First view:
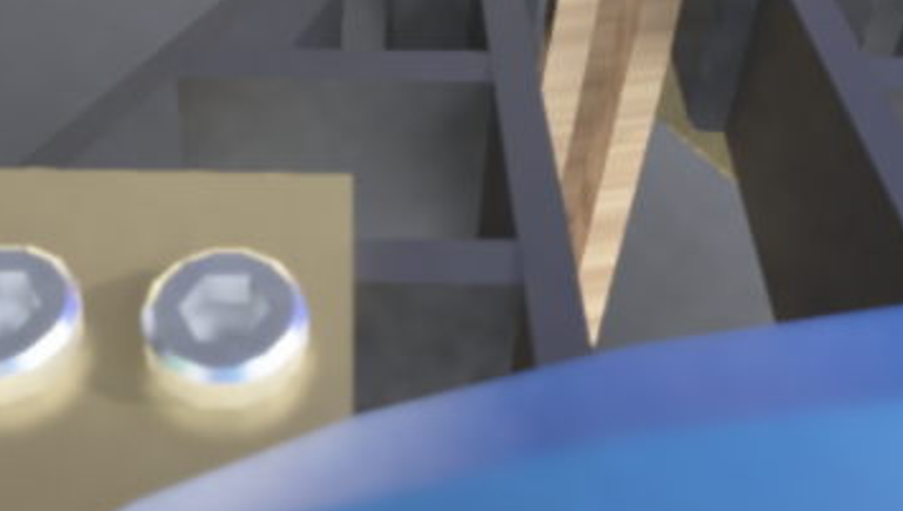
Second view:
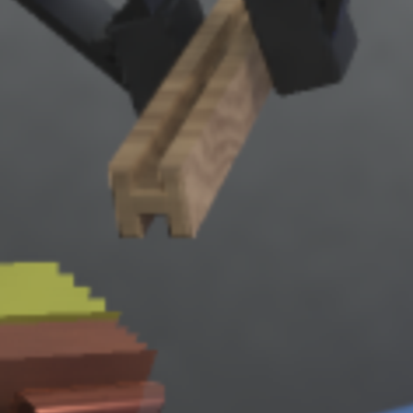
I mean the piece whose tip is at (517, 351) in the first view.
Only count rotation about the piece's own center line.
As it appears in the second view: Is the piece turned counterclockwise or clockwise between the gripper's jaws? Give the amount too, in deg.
Clockwise, 12°
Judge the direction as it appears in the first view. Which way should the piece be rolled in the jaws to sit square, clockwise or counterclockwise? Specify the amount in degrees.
Clockwise, 12°
